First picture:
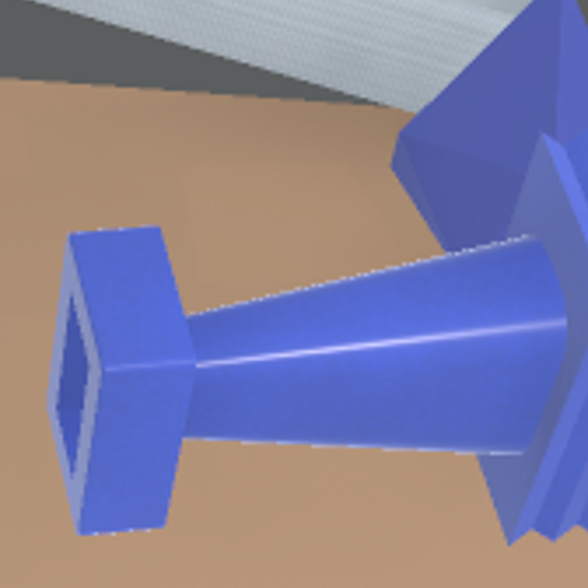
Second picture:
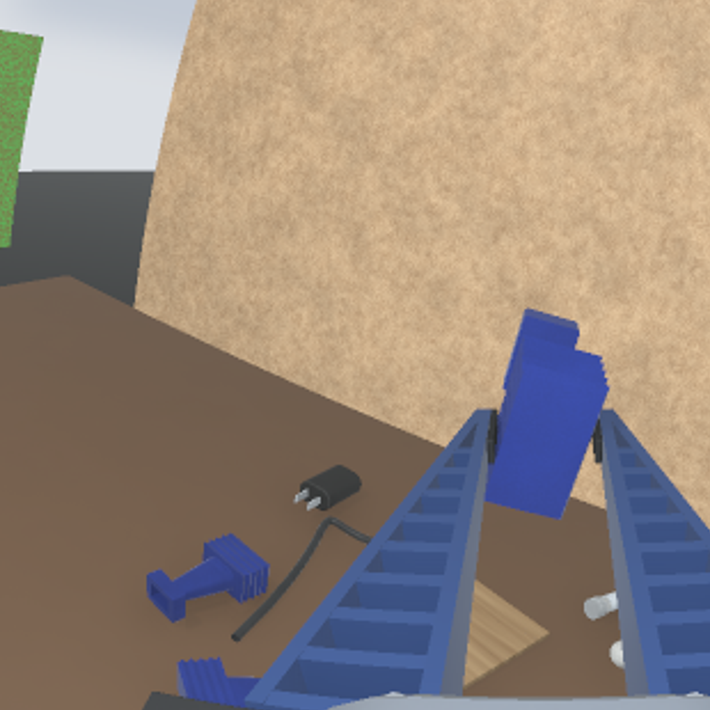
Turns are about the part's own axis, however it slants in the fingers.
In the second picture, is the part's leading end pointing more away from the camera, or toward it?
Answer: Away
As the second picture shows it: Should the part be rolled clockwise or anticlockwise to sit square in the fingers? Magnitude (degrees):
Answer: 17° anticlockwise
